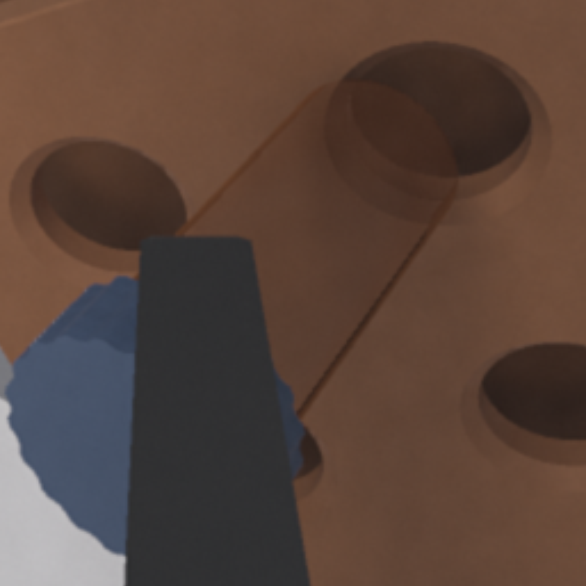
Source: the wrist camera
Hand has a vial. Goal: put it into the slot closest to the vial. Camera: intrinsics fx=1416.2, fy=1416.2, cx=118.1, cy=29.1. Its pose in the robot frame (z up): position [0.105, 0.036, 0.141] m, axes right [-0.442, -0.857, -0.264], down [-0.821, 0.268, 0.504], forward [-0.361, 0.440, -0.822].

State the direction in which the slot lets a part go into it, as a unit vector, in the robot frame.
[0.00, 0.00, -1.00]

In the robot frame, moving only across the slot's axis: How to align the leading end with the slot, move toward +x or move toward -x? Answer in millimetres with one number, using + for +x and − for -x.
-2

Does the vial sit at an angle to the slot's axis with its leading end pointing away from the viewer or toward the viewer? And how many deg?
Away, 0.8°

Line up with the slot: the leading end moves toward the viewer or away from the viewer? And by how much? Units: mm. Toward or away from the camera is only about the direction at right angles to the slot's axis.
0 mm

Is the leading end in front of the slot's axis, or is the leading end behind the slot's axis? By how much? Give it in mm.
0 mm

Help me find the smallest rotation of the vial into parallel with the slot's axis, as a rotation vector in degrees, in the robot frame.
[14, -9, 0]

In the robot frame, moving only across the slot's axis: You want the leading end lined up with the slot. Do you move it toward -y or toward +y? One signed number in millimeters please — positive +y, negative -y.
-5
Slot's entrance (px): (435, 137)
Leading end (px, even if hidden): (376, 153)
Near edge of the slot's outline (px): (449, 59)
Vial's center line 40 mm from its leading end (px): (161, 414)
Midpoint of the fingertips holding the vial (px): (191, 392)
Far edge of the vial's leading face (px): (365, 216)
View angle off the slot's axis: 34.9°
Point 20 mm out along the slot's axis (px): (416, 270)
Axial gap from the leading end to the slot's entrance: 4 mm
